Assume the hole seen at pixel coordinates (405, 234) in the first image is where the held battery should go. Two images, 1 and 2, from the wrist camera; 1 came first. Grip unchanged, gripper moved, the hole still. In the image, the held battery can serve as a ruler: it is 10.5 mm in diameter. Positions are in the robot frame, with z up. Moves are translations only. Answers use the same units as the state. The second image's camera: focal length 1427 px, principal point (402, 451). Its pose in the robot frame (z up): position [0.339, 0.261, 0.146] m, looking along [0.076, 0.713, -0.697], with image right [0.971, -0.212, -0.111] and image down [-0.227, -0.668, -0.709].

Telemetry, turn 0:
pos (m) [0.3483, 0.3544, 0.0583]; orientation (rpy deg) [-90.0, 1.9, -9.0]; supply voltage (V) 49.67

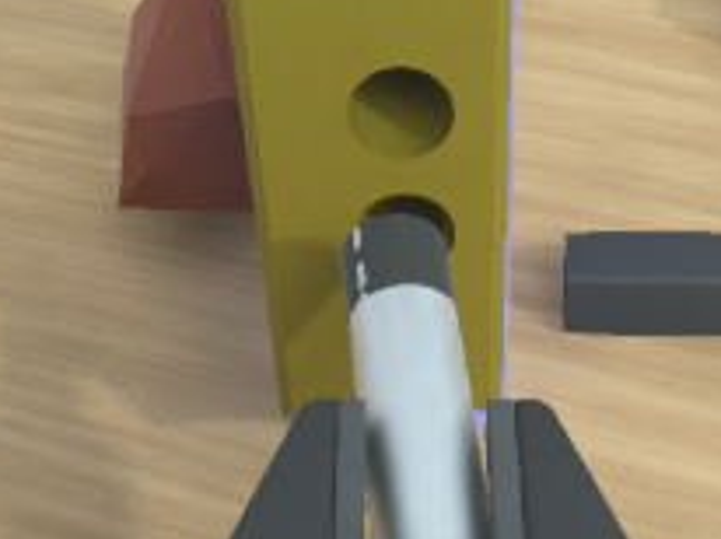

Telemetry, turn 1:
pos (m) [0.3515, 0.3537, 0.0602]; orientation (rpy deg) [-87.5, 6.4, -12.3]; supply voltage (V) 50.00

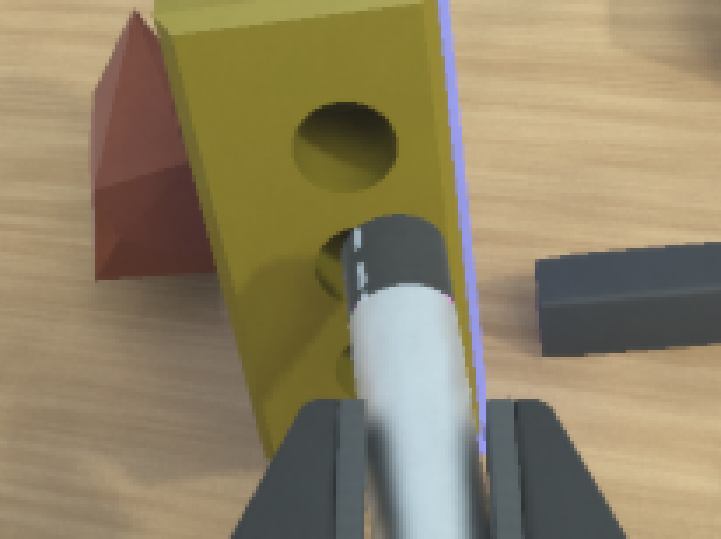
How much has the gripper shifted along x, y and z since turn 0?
[0.0032, -0.0007, 0.0019]
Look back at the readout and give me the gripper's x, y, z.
[0.3515, 0.3537, 0.0602]
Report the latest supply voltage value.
50.00 V
